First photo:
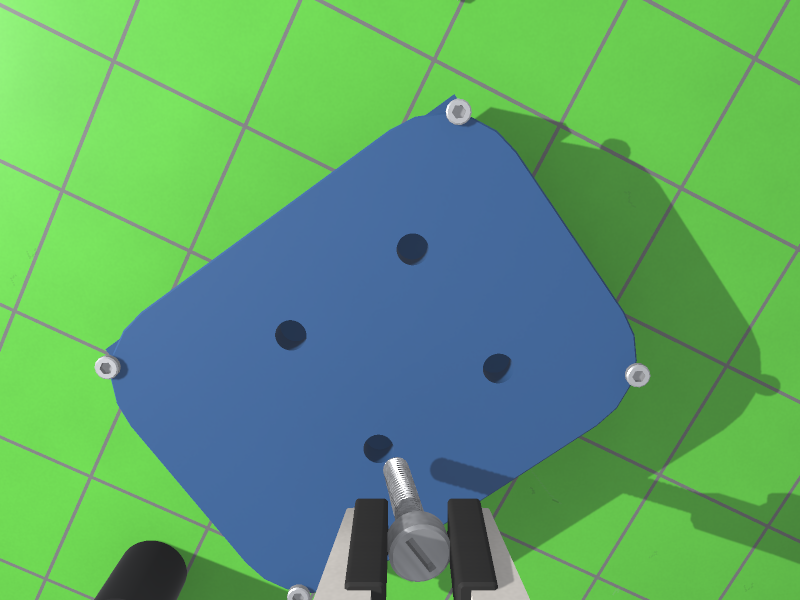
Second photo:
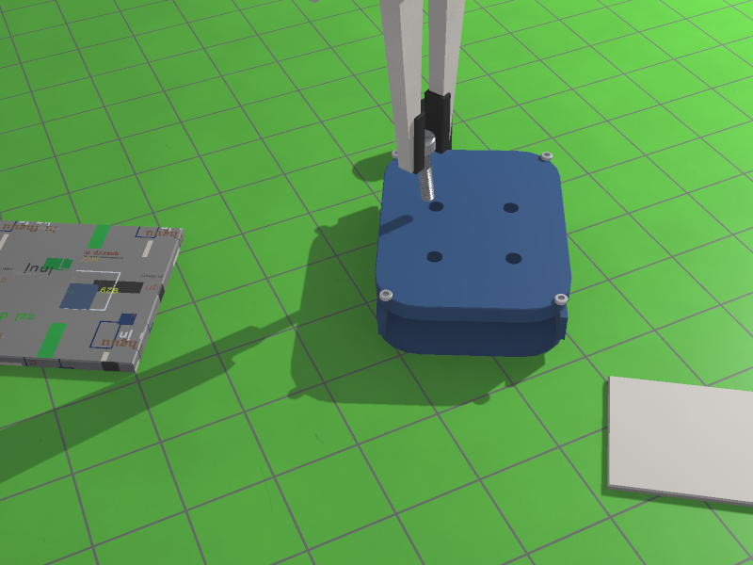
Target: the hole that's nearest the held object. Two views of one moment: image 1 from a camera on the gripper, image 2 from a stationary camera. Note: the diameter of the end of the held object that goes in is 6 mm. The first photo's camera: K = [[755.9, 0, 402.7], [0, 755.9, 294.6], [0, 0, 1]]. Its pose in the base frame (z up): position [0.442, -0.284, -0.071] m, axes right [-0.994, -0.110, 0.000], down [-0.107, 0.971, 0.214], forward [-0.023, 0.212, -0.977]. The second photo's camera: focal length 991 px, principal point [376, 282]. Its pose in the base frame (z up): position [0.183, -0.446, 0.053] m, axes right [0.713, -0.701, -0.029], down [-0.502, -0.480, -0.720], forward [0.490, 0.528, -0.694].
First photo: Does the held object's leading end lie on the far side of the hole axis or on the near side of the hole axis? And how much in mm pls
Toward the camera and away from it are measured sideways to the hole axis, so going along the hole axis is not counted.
far side, 1.4 mm
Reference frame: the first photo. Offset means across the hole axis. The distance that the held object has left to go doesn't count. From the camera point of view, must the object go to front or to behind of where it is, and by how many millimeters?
To front, 1.4 mm
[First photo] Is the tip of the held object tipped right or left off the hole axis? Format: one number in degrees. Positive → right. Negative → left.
-8
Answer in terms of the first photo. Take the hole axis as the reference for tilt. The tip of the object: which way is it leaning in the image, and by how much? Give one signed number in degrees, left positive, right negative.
8°
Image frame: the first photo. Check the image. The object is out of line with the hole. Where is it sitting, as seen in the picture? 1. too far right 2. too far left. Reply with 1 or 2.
1
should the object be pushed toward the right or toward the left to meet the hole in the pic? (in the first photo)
toward the left
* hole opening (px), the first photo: [378, 448]
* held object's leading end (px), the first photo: [395, 468]
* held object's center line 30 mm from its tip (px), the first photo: [416, 538]
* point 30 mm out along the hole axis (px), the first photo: [373, 512]
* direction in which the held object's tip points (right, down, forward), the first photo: [-0.14, -0.21, 0.97]
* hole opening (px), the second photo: [435, 206]
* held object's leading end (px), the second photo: [427, 197]
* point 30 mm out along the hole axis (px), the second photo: [436, 152]
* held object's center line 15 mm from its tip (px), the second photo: [425, 173]
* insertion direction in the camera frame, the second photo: [0.03, 0.72, 0.69]
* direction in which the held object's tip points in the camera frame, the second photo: [0.11, 0.64, 0.76]
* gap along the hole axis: 7.3 mm
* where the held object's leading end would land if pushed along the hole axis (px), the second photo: [427, 209]
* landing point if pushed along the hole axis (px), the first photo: [396, 455]
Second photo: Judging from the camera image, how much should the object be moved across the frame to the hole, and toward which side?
3.7 mm toward the right
